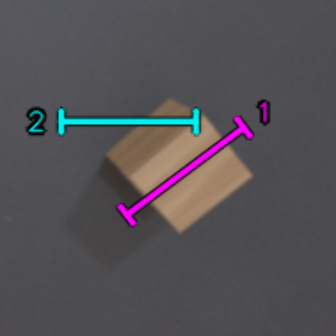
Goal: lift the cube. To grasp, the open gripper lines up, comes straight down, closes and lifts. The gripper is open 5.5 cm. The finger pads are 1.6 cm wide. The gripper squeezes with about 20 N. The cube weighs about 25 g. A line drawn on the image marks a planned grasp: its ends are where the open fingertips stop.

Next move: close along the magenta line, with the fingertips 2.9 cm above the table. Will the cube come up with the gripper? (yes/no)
yes
